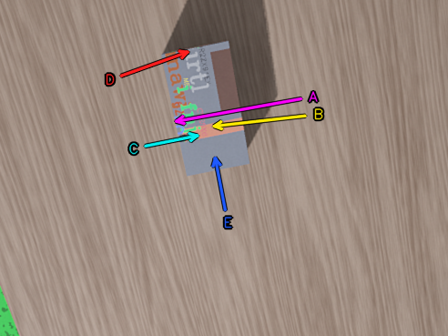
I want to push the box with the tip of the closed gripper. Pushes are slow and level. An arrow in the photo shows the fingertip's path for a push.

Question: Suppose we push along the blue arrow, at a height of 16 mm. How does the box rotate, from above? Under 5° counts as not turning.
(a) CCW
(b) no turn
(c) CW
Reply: b
